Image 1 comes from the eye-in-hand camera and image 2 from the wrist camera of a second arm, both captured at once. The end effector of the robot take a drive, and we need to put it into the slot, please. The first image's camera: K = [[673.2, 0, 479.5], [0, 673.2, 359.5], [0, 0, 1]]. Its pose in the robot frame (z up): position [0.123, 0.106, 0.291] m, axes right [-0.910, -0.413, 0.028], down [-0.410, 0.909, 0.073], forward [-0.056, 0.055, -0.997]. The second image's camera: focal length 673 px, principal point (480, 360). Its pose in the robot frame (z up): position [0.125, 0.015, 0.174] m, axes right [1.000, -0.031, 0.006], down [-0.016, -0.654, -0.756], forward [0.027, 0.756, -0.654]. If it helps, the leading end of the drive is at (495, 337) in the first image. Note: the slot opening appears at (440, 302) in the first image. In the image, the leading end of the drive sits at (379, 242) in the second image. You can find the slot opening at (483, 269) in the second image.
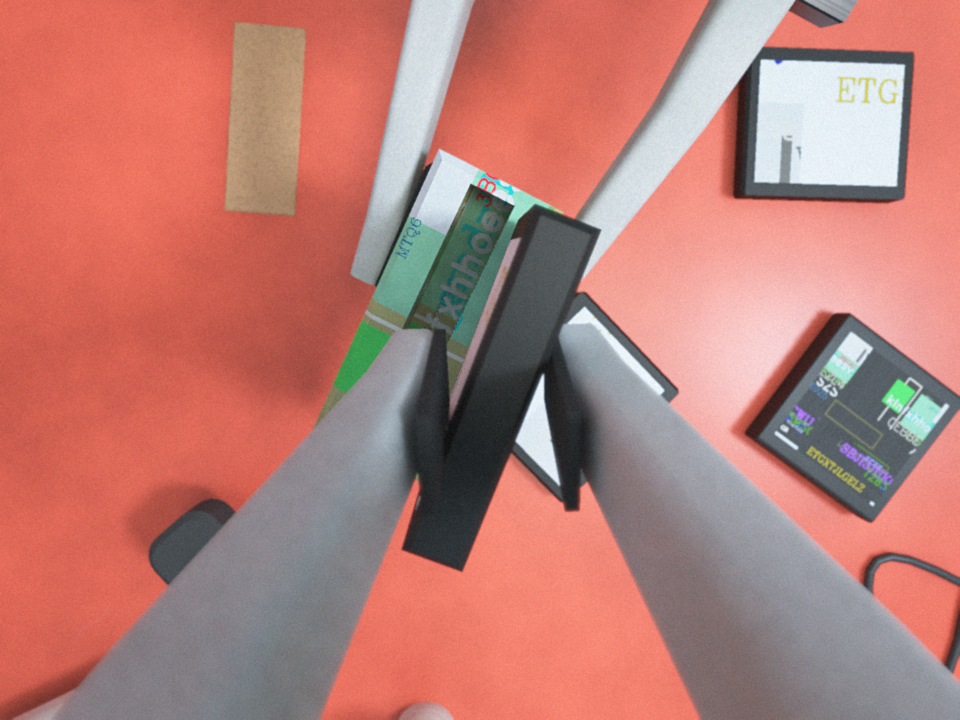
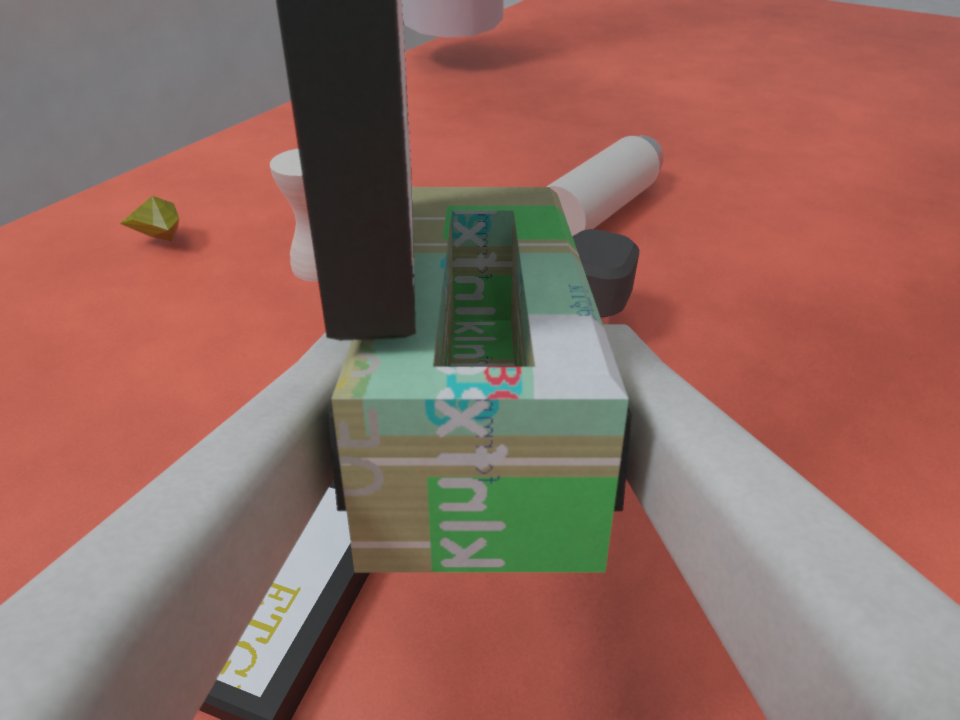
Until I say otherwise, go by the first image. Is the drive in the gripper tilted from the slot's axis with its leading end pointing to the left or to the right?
Left
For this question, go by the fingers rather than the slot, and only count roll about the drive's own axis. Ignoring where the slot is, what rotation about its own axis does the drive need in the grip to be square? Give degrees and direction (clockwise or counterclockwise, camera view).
23° counterclockwise
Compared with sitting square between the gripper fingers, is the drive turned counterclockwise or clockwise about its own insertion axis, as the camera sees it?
Clockwise
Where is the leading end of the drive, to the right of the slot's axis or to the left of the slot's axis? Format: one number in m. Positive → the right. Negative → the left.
0.0144
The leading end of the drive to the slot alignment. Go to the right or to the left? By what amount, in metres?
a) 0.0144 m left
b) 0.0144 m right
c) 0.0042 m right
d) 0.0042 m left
a
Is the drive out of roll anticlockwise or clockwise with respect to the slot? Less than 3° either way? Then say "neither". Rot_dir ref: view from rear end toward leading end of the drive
Anticlockwise
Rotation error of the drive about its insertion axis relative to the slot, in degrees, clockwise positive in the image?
-5
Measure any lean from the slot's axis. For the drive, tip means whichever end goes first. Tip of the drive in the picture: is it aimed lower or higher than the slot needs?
lower
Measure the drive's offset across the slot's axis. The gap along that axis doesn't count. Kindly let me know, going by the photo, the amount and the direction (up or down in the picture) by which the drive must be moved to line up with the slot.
Up, 8.3 mm
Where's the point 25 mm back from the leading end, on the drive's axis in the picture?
(495, 353)
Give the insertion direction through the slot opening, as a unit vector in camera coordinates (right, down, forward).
[0.05, -0.24, 0.97]
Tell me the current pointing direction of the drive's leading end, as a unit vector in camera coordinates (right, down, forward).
[0.02, -0.17, 0.99]
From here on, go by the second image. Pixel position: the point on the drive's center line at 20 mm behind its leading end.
(368, 114)
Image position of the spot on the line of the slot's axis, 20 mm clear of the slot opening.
(483, 142)
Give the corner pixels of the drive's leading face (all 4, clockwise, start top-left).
(362, 180), (404, 179), (405, 337), (340, 340)
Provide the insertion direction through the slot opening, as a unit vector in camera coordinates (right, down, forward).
[0.00, 0.86, 0.50]
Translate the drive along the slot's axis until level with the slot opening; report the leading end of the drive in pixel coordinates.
(381, 266)
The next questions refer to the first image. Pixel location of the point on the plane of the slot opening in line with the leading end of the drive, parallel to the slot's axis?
(495, 334)
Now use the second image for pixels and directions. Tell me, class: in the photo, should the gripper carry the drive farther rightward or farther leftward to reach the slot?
It should carry it farther rightward.
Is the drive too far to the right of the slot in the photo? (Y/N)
N
